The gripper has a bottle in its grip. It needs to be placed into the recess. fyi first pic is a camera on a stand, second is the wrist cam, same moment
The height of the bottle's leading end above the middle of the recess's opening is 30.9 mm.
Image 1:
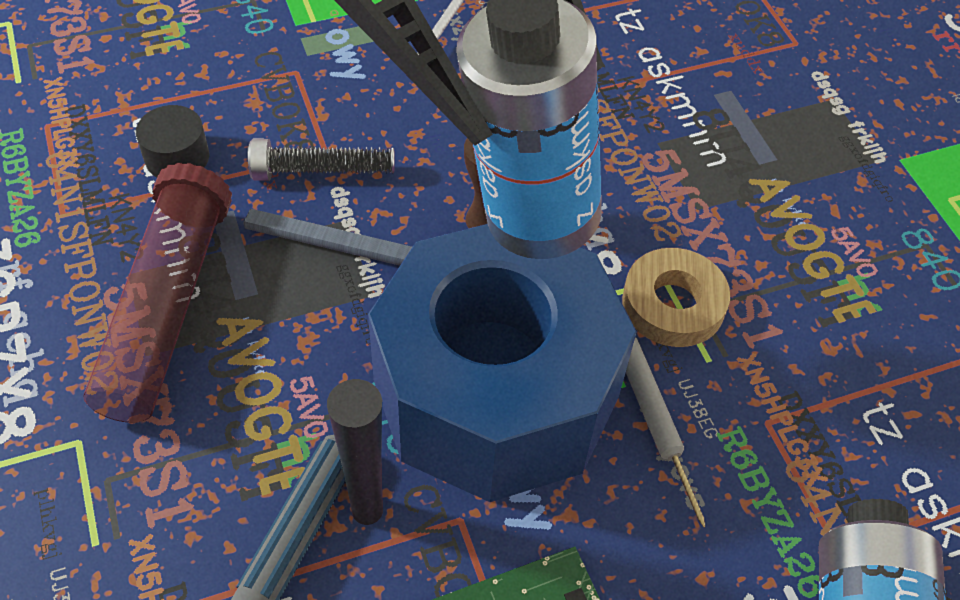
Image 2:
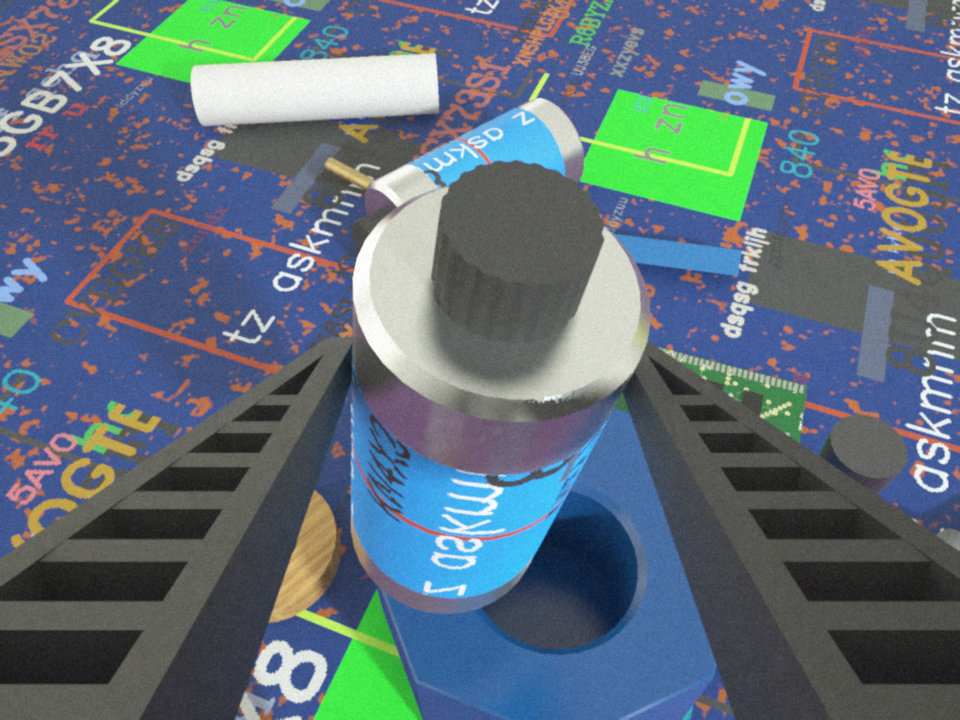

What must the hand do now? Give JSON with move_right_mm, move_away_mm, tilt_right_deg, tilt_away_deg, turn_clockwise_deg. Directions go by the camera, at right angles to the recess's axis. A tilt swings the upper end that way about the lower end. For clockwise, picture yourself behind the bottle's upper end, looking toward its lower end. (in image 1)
{"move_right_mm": -14.5, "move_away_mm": -22.3, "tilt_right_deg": 8, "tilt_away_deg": 3, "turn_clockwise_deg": 0}
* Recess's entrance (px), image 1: [493, 311]
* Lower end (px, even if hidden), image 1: [544, 214]
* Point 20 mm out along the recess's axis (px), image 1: [496, 279]
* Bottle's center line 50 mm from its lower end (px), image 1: [534, 120]
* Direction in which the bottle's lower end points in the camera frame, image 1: [0.11, 0.53, 0.84]
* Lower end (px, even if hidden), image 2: [444, 523]
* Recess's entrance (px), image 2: [553, 560]
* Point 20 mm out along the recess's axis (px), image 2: [559, 525]
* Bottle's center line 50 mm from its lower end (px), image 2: [473, 411]
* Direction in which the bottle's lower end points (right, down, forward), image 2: [-0.14, 0.55, 0.83]
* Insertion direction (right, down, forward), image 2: [0.00, 0.61, 0.80]
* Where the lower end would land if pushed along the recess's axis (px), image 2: [449, 578]
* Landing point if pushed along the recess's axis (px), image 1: [537, 266]

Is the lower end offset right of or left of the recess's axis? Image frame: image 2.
Left

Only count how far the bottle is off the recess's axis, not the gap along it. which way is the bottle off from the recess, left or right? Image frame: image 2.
left
